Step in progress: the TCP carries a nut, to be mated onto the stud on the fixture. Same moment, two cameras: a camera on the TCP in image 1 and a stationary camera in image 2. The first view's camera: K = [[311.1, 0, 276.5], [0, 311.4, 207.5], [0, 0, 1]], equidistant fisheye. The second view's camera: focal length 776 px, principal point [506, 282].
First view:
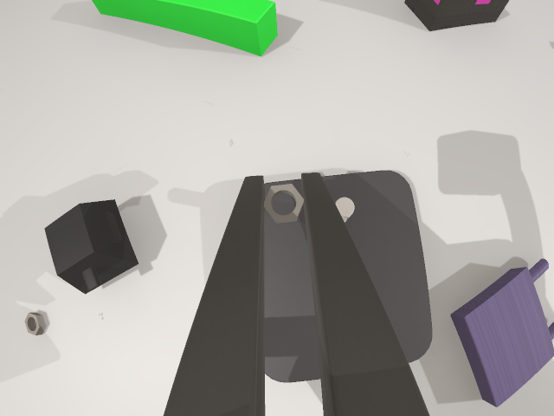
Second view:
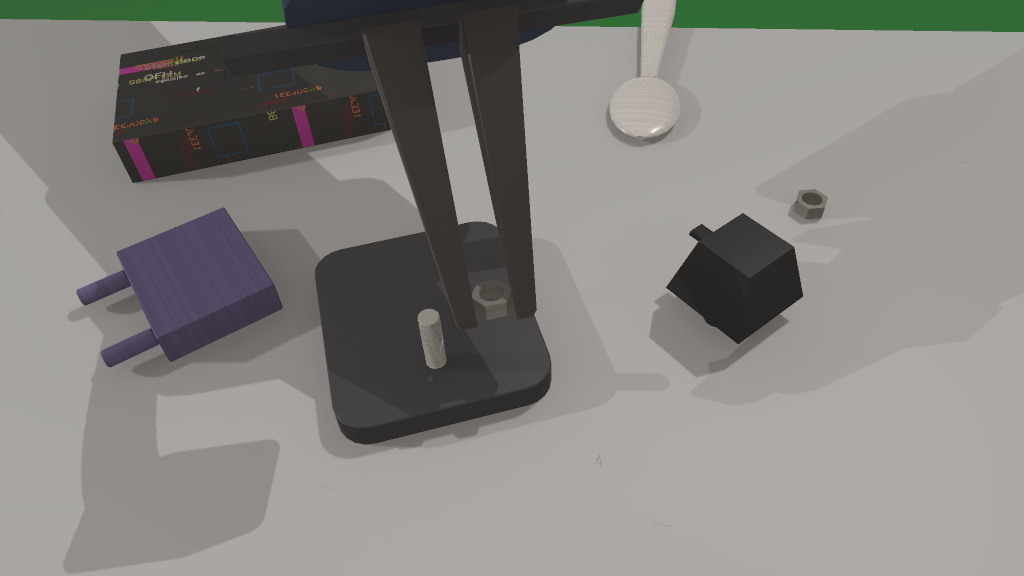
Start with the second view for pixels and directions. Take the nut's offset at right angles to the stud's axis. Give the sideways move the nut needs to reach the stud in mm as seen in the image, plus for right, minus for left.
-17.2 mm
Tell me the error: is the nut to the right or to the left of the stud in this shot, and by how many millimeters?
To the right, 17.2 millimeters
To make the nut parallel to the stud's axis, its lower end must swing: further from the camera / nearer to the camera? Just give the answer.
further
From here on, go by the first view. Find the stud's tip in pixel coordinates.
[344, 206]
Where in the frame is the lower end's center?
[284, 205]
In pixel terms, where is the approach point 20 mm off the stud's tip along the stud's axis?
[358, 185]
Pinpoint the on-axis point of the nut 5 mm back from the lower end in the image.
[283, 202]
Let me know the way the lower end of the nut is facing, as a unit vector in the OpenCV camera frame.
[0.06, 0.13, 0.99]
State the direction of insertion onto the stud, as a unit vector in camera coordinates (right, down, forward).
[0.05, 0.23, 0.97]
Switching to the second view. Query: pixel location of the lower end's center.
[492, 306]
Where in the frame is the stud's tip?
[428, 316]
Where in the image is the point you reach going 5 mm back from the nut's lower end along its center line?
[491, 292]
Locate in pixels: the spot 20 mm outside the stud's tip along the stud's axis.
[418, 263]
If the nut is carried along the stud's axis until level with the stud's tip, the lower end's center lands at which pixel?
[492, 308]
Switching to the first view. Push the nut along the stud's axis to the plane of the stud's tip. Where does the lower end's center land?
[284, 205]
